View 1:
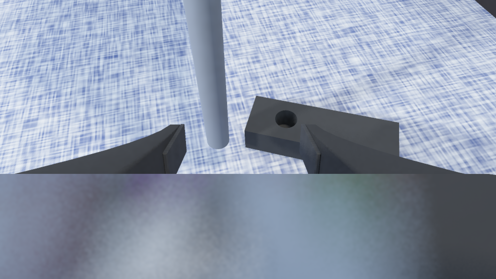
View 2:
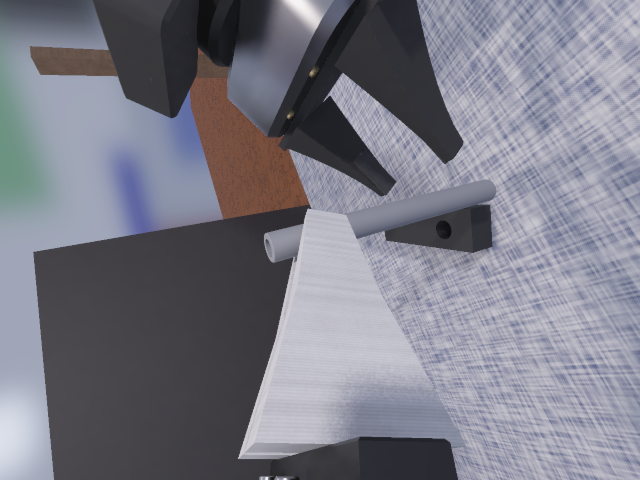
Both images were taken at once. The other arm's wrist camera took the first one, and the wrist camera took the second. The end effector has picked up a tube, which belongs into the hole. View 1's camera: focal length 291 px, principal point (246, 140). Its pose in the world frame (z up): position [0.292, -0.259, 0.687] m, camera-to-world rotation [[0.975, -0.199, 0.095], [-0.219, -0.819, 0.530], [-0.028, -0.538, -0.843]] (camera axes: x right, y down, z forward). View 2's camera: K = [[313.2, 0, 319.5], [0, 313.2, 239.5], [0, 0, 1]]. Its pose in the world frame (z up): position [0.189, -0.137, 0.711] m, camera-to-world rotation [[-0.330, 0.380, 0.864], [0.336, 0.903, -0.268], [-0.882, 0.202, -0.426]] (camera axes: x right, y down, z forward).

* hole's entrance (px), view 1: (286, 118)
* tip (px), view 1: (218, 139)
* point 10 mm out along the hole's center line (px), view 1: (287, 107)
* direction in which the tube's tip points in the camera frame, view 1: [-0.01, 0.57, 0.82]
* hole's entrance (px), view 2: (443, 229)
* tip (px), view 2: (485, 190)
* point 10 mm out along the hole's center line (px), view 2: (431, 232)
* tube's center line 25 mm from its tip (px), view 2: (451, 199)
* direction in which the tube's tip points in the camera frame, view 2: [0.89, -0.24, 0.39]
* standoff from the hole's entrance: 2 mm
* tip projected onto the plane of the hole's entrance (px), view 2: (488, 189)
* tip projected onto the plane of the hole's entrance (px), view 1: (218, 141)

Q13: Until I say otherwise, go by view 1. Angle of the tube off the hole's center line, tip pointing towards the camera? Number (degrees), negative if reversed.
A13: +2

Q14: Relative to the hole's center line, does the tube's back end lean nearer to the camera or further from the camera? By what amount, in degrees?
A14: 2 deg further

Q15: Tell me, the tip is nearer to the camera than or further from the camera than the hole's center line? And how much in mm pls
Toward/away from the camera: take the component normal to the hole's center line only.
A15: 14 mm nearer

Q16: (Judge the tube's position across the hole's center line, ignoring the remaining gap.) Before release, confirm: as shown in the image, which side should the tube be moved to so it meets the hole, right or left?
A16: Right

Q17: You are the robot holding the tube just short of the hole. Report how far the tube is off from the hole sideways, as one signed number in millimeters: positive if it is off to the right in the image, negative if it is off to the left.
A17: -36 mm

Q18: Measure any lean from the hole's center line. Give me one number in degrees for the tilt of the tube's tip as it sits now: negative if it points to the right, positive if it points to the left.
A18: +2°

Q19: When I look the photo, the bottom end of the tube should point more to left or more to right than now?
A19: right
